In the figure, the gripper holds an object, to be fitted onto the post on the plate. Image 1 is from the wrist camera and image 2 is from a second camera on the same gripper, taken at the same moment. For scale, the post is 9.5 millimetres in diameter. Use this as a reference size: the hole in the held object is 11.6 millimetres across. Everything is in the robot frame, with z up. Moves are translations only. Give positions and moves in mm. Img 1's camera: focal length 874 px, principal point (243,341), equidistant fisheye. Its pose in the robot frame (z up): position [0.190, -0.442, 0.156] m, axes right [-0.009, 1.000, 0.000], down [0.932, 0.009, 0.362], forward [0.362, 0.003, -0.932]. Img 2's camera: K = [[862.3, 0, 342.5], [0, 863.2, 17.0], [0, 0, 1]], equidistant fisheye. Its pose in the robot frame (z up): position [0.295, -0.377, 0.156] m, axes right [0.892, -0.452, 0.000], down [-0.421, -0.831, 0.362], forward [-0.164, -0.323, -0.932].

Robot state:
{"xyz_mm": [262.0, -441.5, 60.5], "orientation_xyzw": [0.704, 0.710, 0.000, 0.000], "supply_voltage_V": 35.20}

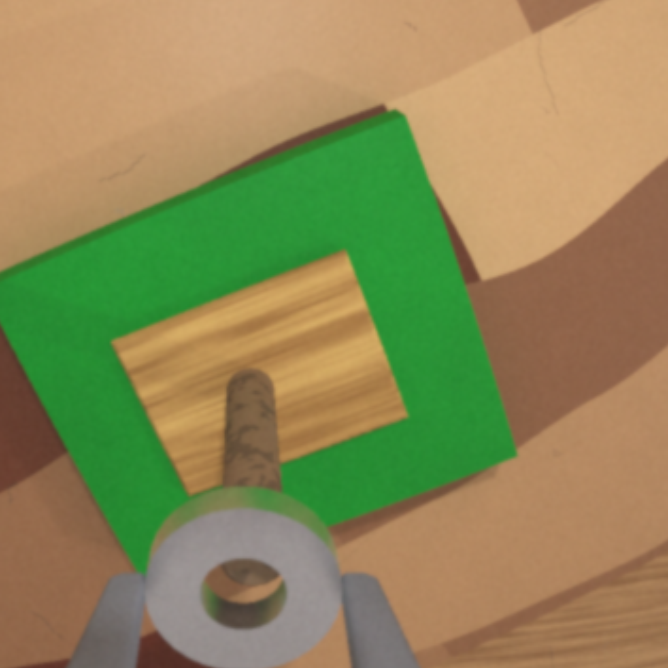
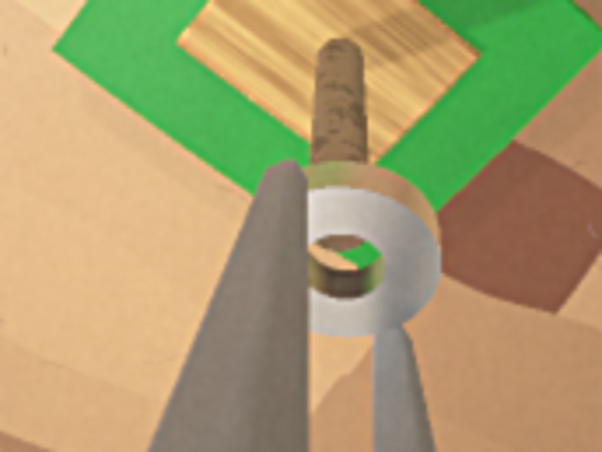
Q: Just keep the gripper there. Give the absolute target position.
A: [262.0, -441.5, 60.5]
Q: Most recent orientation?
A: [0.704, 0.710, 0.000, 0.000]
